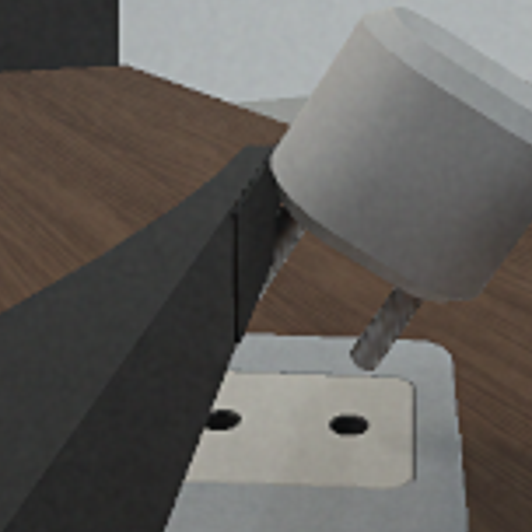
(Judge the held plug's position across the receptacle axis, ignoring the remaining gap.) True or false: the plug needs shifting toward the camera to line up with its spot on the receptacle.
False
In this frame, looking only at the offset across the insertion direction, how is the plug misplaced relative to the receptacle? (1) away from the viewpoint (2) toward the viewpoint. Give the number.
2
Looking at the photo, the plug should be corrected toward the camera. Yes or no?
No
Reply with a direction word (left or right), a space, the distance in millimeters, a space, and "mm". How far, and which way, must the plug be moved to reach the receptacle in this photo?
left 2.3 mm
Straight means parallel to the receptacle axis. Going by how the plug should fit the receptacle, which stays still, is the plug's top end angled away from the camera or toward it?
The top end is angled 8.6 degrees toward the camera.
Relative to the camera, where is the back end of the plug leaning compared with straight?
Toward the camera
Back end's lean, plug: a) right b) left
a
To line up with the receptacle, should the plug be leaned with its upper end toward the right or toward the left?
Its upper end should be leaned toward the left.
